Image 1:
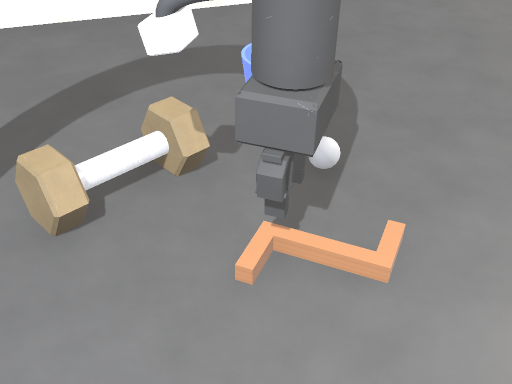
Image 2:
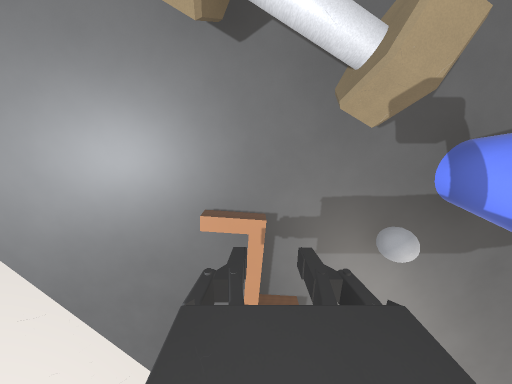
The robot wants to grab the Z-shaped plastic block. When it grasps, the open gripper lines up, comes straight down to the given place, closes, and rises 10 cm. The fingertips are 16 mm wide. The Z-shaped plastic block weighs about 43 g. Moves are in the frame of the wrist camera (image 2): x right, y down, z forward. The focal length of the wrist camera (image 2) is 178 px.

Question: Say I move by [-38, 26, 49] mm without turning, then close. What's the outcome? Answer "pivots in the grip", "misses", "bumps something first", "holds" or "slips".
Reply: bumps something first
